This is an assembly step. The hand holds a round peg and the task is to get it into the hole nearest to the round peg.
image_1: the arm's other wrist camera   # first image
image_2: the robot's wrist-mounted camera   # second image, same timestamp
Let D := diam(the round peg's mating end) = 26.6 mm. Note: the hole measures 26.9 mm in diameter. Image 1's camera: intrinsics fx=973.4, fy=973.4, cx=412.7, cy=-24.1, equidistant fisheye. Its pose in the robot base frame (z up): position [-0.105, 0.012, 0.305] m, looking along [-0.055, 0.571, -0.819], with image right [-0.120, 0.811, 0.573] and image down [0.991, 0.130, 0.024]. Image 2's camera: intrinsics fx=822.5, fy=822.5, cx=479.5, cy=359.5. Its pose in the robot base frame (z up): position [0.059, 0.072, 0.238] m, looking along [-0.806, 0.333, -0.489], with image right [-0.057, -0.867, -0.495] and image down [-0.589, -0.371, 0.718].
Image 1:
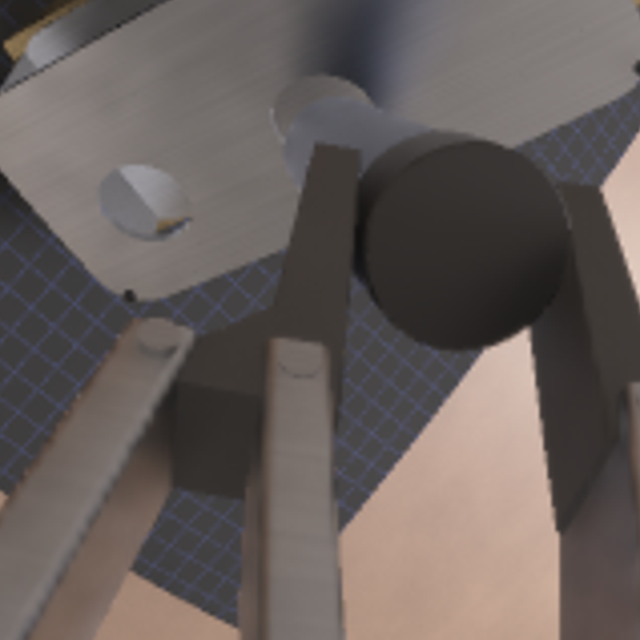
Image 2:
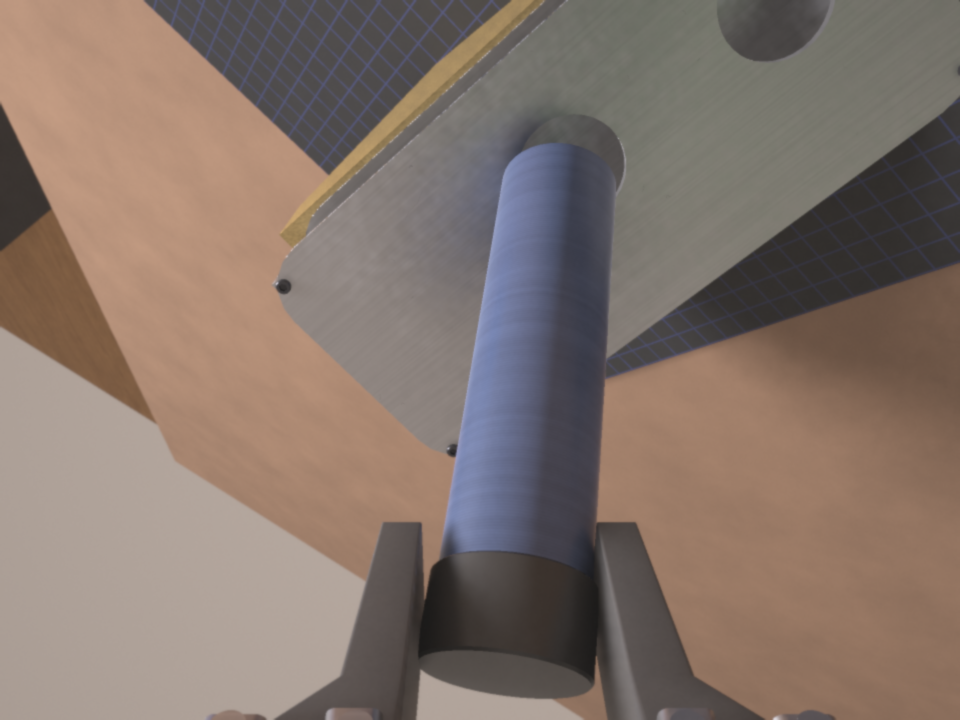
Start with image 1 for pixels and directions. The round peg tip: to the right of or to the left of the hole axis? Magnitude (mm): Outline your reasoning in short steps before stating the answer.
Tip at (337, 150), hole at (324, 120)
Gap along the axis ≈ 11.9 mm
Pushed straight in, it lands at (340, 123)
Its miss has a component of 16.3 px right
Scale that way ≈ 3.94 px/mm
Offset = 16.3 / 3.94 = 4.1 mm
So: Right, 4.1 mm

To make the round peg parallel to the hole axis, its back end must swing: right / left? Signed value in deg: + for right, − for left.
-9

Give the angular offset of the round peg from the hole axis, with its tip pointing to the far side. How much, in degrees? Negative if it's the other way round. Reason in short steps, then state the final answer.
Tip at (337, 150)
50 mm back along its center line: (377, 180)
If it were straight, that would be at (322, 290)
The difference has a component of 92.9 px to the near side
At about 3.83 px/mm, that's 92.9 / 3.83 = 24.3 mm
Its back end leans asin(24.3 / 50) = 29° that way, so its tip points to the far side
So: 29

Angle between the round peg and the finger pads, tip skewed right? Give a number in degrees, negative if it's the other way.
-8

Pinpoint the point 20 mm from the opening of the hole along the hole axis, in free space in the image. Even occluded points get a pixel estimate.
(317, 166)

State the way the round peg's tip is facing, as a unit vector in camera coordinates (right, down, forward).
[-0.23, 0.06, 0.97]

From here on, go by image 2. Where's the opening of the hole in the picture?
(572, 169)

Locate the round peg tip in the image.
(559, 181)

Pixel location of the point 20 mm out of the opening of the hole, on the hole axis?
(580, 190)

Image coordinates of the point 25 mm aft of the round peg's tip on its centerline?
(550, 261)

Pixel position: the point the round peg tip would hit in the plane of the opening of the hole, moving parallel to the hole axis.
(555, 169)

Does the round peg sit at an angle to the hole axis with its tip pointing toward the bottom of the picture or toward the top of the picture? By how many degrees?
Up, 30°

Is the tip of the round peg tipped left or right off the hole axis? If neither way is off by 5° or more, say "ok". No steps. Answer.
Right

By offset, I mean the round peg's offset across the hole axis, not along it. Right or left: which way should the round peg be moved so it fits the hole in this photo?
right

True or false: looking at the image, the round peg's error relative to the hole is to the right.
False
